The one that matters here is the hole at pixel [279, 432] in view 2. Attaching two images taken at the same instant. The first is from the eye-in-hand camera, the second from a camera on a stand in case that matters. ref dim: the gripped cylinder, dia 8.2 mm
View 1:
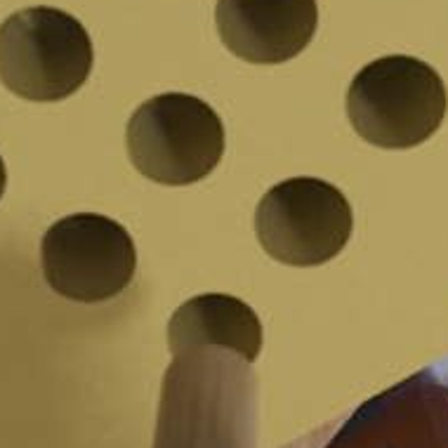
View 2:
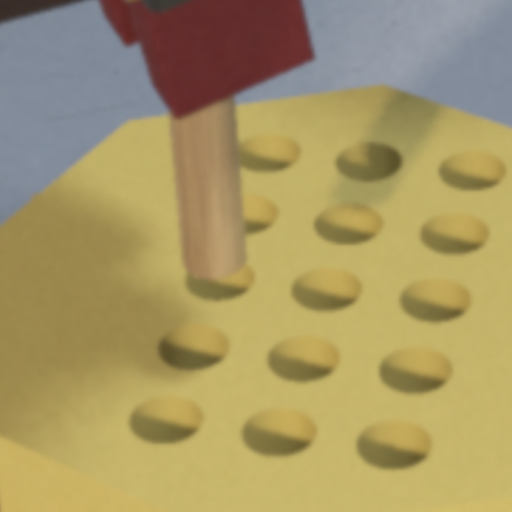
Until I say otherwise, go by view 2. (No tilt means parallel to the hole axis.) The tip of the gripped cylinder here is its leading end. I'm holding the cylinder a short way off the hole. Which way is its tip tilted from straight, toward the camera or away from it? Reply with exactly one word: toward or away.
toward
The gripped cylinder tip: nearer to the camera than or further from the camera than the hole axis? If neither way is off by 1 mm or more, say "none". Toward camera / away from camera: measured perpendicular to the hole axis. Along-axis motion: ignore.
Further
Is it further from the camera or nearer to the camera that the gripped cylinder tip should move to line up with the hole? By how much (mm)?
Nearer, 7.0 mm
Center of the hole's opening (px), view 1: (303, 222)
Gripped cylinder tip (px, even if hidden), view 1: (211, 385)
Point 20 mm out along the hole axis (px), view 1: (316, 329)
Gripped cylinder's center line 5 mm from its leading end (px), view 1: (207, 418)
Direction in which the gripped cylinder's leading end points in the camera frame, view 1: [0.05, -0.26, 0.96]
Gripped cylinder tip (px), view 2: (214, 263)
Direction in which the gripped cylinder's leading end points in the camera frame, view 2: [0.08, 0.81, 0.58]
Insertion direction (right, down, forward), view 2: [0.07, 0.78, 0.62]
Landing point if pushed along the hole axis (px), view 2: (225, 400)
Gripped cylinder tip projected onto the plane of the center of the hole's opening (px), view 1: (211, 259)
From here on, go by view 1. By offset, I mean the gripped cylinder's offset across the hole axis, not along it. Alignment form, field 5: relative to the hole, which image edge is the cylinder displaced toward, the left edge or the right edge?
Left edge
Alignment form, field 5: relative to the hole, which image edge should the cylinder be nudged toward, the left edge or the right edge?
Right edge
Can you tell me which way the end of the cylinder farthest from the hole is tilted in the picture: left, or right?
Left
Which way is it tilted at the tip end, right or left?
right
